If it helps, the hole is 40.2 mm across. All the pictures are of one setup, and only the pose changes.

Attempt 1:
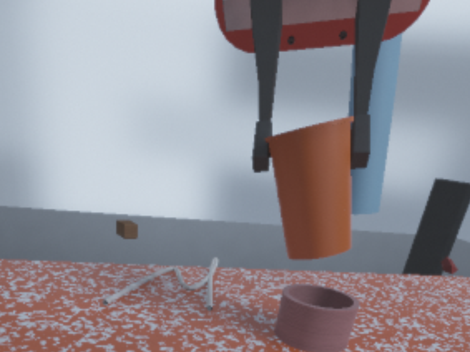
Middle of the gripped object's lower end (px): (318, 251)
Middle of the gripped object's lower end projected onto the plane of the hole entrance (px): (308, 293)

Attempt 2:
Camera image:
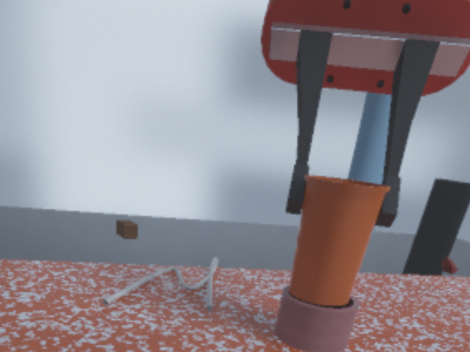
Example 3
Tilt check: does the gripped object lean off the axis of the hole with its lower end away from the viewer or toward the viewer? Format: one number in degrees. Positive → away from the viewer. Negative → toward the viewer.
0
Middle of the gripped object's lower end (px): (318, 294)
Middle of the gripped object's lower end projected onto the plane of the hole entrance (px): (318, 296)

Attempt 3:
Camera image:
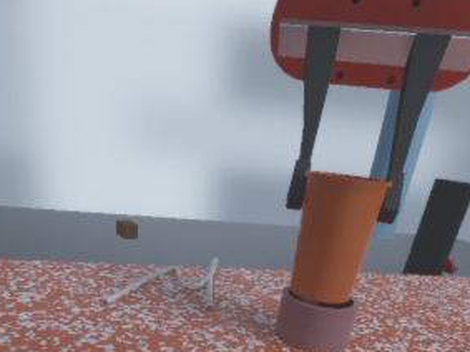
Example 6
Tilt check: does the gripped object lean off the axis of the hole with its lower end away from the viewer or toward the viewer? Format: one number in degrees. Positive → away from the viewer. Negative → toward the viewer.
0
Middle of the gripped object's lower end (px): (319, 292)
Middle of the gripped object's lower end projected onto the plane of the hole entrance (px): (318, 297)

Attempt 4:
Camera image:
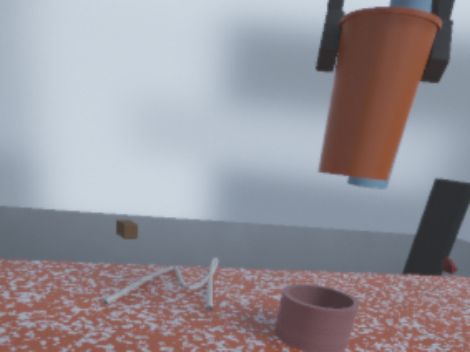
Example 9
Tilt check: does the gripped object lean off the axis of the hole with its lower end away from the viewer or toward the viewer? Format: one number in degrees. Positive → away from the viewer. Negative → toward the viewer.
-2
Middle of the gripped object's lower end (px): (351, 176)
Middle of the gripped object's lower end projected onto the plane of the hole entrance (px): (321, 296)

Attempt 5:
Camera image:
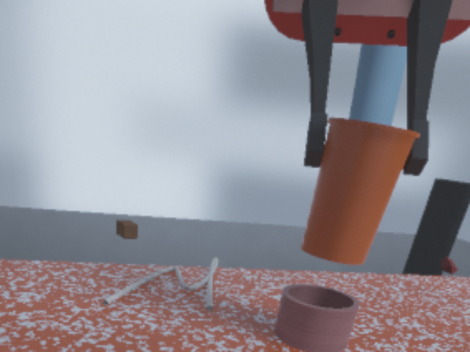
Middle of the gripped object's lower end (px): (332, 254)
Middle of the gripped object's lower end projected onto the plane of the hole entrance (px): (321, 298)

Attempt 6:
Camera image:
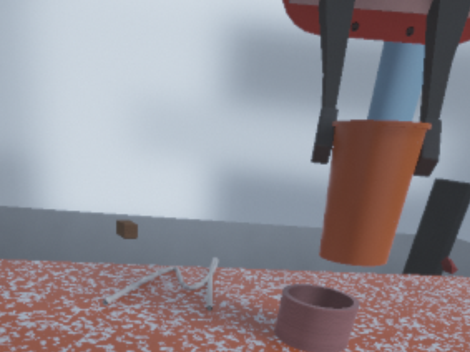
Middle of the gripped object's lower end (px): (352, 257)
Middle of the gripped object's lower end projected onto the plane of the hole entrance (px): (339, 304)

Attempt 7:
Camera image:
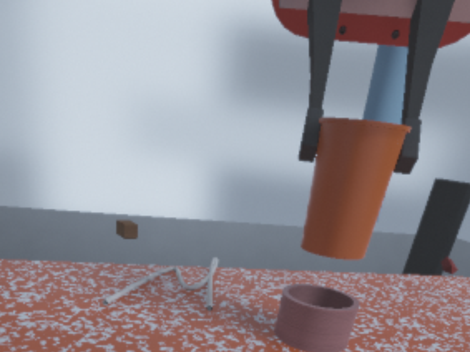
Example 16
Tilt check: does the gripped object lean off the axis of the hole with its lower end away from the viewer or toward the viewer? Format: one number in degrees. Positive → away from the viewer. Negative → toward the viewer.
0
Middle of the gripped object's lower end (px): (332, 251)
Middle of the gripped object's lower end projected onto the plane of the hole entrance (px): (320, 296)

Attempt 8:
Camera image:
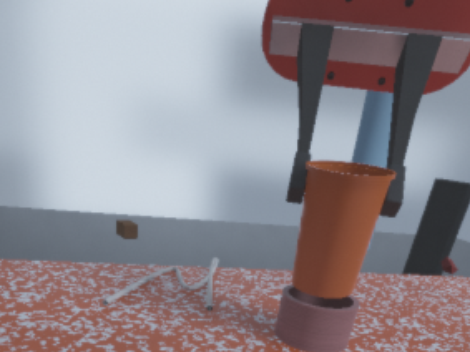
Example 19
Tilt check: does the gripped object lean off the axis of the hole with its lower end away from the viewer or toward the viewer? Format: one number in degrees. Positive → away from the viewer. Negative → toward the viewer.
6
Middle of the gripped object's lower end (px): (321, 285)
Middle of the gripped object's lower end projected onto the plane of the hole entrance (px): (318, 297)
